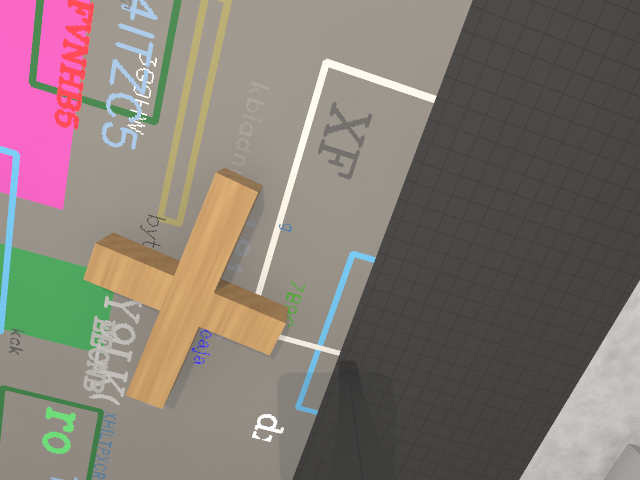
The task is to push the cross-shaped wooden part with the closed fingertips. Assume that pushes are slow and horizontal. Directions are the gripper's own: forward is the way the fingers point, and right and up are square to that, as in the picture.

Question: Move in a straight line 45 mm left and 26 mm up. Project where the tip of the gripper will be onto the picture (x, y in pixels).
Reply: (242, 316)

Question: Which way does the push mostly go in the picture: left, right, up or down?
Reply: left

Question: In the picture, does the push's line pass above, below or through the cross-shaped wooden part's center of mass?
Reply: Through it

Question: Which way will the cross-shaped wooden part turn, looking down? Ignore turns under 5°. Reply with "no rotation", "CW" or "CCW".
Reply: no rotation
